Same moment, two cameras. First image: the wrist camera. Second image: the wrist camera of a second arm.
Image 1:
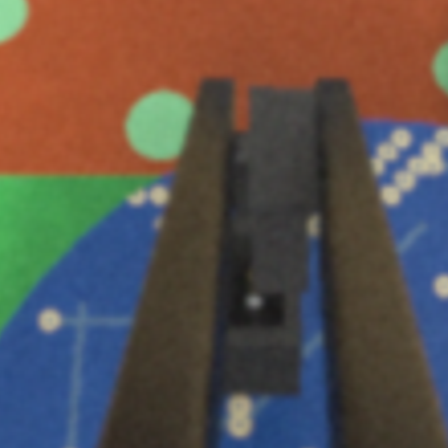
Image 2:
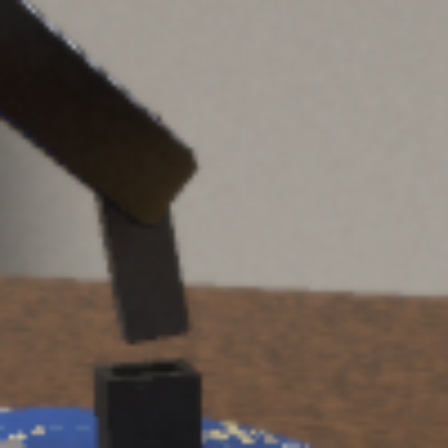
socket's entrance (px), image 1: [254, 280]
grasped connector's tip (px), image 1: [281, 247]
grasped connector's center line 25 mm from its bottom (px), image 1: [282, 149]
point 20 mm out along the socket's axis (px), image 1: [252, 175]
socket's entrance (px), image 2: [146, 369]
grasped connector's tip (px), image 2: [155, 335]
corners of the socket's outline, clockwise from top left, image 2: [107, 367], [174, 362], [185, 371], [116, 377]
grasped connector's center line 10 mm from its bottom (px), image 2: [141, 255]
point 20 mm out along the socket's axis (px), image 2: [140, 208]
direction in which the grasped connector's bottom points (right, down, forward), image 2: [0.15, 0.91, 0.38]
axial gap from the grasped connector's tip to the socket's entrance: 4.8 mm
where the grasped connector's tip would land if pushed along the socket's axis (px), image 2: [157, 373]
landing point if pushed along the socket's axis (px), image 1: [280, 271]
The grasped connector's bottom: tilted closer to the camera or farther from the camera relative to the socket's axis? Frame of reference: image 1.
farther
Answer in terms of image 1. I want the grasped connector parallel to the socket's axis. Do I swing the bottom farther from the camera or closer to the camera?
closer
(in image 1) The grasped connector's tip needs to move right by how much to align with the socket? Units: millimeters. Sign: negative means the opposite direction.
-2.6
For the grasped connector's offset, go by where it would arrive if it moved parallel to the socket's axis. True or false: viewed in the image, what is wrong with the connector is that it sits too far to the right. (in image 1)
True
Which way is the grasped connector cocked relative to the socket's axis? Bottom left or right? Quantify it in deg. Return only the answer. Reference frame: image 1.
0°
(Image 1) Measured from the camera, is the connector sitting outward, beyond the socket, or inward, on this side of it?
Outward
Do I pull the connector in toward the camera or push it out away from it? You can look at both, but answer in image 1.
Pull it in toward the camera, 0.8 mm.
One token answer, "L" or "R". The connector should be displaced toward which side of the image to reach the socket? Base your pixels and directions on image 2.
L
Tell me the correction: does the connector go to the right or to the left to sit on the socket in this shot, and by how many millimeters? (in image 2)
To the left, 1.4 millimeters
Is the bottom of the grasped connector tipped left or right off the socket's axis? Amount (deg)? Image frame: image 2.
right, 8°
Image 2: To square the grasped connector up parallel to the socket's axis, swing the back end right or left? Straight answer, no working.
right
